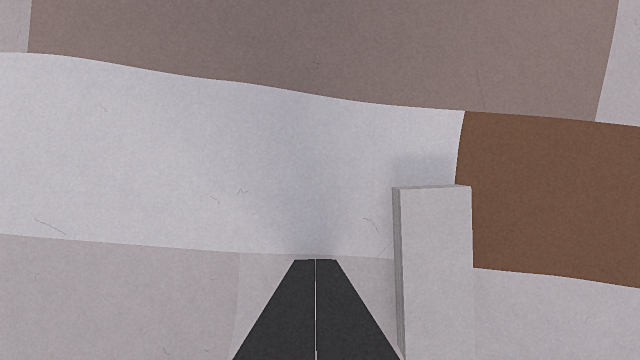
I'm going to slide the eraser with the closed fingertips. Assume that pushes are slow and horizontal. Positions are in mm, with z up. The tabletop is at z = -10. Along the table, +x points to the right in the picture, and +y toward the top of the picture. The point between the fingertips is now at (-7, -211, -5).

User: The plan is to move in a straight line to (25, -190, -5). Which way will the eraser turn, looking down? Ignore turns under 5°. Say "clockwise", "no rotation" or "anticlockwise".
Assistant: clockwise

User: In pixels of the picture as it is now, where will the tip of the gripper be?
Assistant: (421, 198)

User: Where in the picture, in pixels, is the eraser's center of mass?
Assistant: (431, 270)

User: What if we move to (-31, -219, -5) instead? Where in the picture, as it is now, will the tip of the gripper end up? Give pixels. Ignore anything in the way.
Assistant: (236, 294)

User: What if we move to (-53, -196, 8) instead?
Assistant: (139, 226)
